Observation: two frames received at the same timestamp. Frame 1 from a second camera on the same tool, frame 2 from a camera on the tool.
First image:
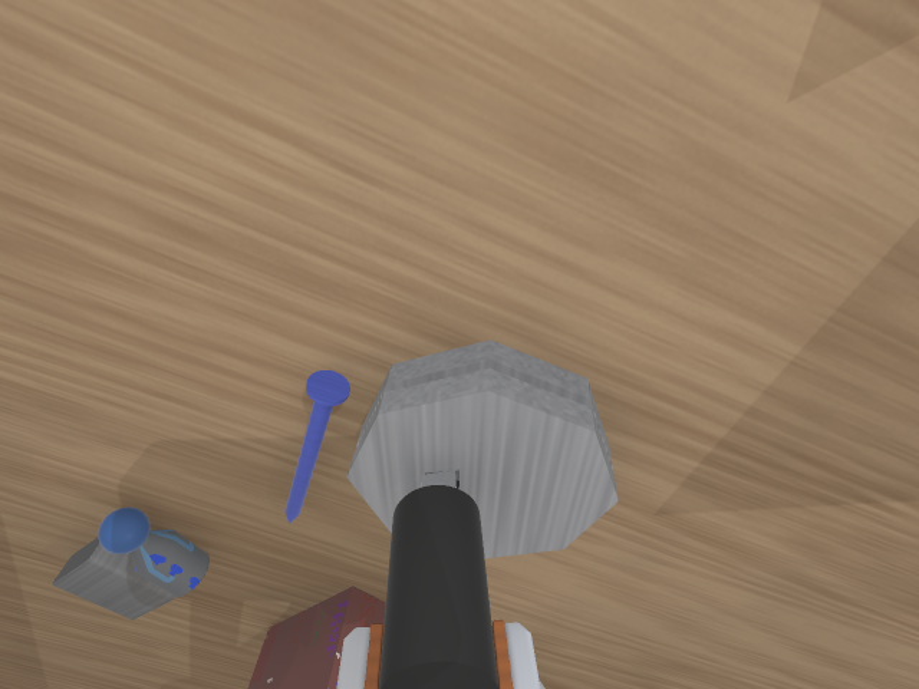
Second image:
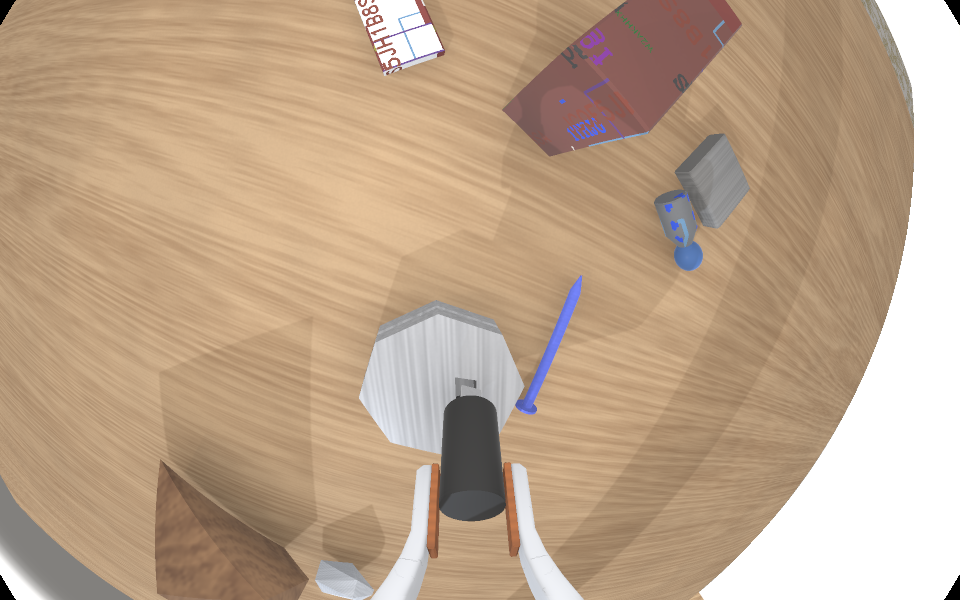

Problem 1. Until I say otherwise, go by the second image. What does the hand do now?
Tilt the gripped component's tail end 9° right and 10° closer to the camera, pivoting on its leading end. Twist it 5° counterclockwise, as seen from its tail end. Shift the gripped component 0.8 mm left and 1.3 mm closer to the camera. Then slide it straight in.
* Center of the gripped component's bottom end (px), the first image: (436, 489)
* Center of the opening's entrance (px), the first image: (442, 486)
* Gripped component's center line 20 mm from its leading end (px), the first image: (437, 580)
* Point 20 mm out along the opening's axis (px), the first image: (428, 588)
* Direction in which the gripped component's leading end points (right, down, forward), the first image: [-0.04, -0.47, 0.88]
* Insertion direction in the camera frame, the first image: [0.10, -0.63, 0.77]
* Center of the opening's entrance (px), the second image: (466, 391)
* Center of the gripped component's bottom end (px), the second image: (469, 396)
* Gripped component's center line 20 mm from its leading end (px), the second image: (471, 448)
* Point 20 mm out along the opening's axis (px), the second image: (476, 431)
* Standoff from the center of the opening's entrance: 1.6 mm
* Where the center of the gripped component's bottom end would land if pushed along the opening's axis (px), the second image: (469, 394)
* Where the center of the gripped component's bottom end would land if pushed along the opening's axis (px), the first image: (437, 482)

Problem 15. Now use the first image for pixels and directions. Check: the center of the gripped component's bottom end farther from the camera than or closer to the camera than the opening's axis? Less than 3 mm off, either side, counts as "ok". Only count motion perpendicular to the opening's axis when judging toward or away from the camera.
ok

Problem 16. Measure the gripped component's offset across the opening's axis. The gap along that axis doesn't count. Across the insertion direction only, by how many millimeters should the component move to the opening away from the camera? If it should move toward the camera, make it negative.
+1.0 mm
